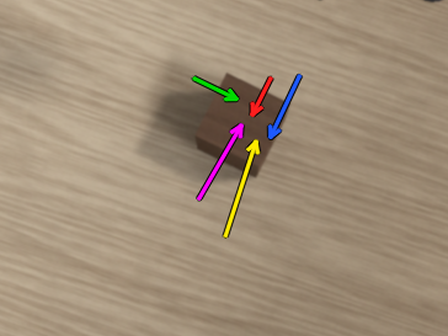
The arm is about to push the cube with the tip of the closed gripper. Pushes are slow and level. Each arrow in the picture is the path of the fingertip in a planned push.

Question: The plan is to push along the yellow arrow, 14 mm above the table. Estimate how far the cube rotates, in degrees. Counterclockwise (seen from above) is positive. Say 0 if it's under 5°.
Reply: 39
